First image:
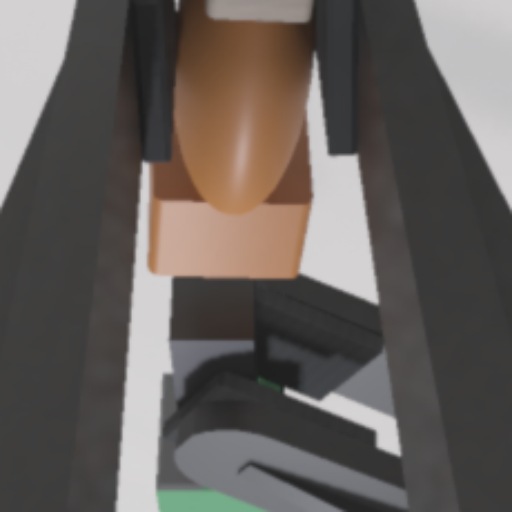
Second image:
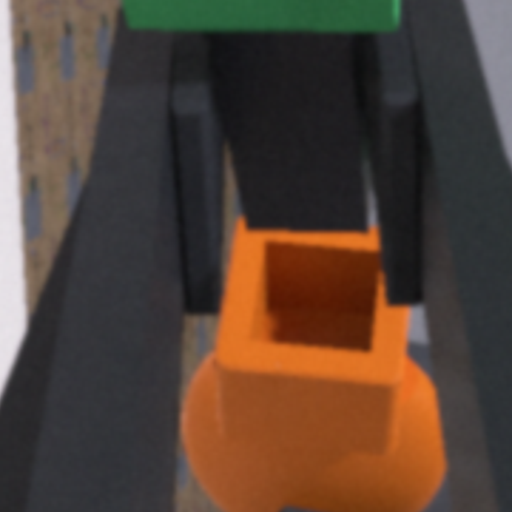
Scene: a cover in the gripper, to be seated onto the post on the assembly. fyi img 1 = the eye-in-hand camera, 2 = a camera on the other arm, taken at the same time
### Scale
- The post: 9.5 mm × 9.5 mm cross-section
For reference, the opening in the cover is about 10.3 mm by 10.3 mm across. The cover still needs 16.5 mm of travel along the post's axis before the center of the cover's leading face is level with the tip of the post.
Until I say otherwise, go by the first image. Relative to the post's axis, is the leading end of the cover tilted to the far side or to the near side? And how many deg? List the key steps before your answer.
If it were straight, the cover would be seen about 34° from end-on
It's seen about 38° from end-on
Its rear end leans 38 - 34 = 4° to the far side, so its leading end points to the near side
Answer: Near side, 4 degrees
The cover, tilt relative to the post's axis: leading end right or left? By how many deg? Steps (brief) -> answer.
Leading end at (222, 217)
30 mm back along its center line: (247, 15)
If it were straight, that would be at (210, 32)
The difference has a component of 37.6 px right
At about 10.99 px/mm, that's 37.6 / 10.99 = 3.4 mm
Its rear end leans asin(3.4 / 30) = 7° that way, so its leading end points left
Answer: Left, 7 degrees
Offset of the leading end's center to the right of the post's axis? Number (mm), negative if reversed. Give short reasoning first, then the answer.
Leading end at (222, 217), post at (212, 303)
Gap along the axis ≈ 16.5 mm
Pushed straight on, it lands at (227, 298)
Its miss has a component of 15.7 px right
Scale that way ≈ 8.77 px/mm
Offset = 15.7 / 8.77 = 1.8 mm
Answer: 1.8
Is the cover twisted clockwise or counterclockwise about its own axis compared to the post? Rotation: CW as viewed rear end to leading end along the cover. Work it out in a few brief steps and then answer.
Across its leading end, its midline runs from (148, 215) to (295, 219)
Matched to the post, that would run from (148, 212) to (296, 222)
So it's rolled about 2° counterclockwise
Answer: Counterclockwise
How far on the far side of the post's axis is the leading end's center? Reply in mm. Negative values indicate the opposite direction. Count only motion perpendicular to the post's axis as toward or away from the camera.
0.6
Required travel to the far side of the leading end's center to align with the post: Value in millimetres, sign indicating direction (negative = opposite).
-0.6
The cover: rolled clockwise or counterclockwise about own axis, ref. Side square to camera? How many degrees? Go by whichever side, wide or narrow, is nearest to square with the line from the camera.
Counterclockwise, 7 degrees
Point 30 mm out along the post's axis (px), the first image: (199, 147)
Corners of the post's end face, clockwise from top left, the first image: (172, 267), (254, 267), (253, 340), (168, 340)
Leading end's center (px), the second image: (316, 295)
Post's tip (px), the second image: (311, 179)
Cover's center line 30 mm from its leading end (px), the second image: (314, 463)
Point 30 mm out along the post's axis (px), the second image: (336, 345)
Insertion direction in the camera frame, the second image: [-0.08, -0.53, -0.84]
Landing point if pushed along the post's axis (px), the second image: (300, 198)
